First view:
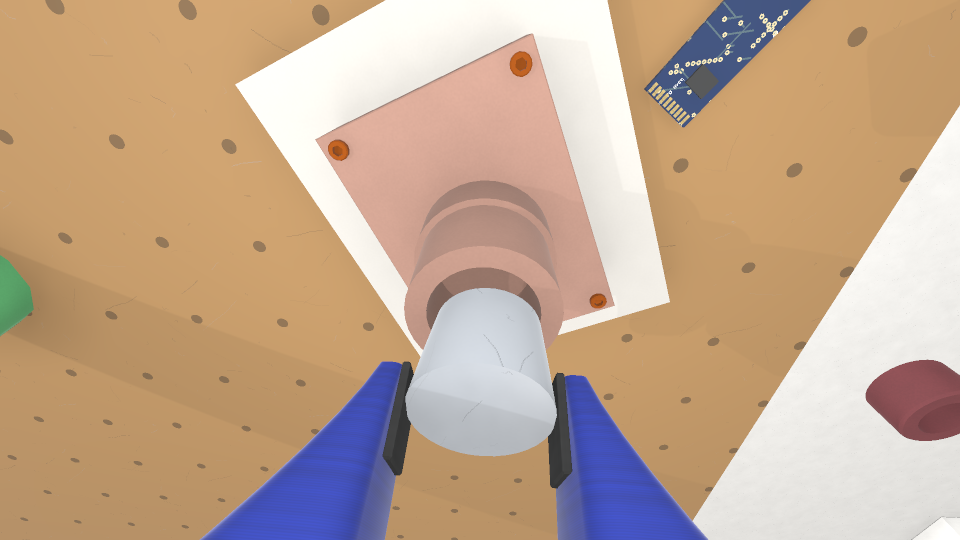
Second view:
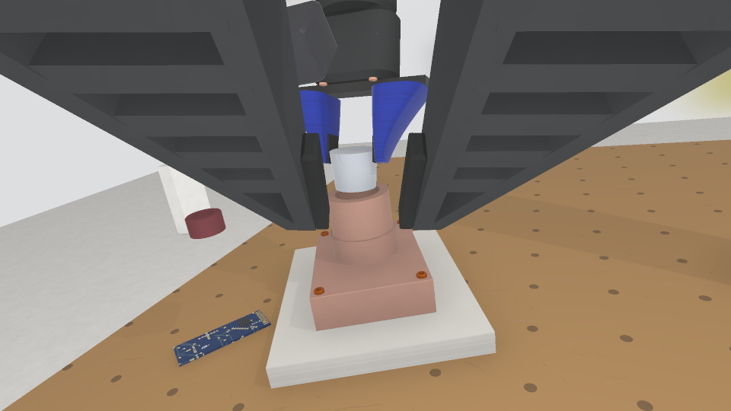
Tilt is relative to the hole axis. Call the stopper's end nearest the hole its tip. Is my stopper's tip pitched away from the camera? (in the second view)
No.
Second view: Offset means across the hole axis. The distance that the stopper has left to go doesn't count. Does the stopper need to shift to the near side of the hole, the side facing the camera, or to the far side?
near
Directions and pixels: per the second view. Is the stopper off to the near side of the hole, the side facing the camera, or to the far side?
far
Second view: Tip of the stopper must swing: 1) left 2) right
2
